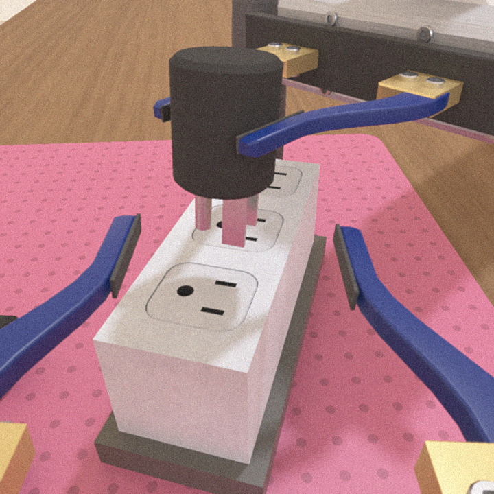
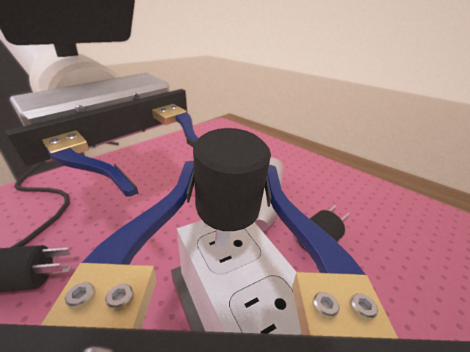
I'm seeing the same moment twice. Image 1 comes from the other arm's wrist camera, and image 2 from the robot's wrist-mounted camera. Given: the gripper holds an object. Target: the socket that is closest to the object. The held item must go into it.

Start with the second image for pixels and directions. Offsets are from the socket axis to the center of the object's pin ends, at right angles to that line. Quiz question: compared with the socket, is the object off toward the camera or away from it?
Toward it
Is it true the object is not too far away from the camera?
Yes
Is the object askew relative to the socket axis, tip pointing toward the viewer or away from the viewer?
Away
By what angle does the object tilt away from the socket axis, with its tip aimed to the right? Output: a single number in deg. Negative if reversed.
-1
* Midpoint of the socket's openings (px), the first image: (203, 294)
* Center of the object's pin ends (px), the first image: (222, 231)
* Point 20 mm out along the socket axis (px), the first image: (198, 240)
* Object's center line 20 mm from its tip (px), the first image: (224, 165)
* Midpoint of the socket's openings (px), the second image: (228, 247)
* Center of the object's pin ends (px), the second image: (225, 230)
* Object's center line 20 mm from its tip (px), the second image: (228, 200)
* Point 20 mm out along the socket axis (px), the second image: (230, 220)
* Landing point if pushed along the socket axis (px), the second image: (224, 258)
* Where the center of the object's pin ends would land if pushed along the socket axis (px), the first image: (225, 285)
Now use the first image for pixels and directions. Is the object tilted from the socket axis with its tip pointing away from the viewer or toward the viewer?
Toward
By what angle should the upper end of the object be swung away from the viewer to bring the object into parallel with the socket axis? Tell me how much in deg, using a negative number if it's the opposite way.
-5
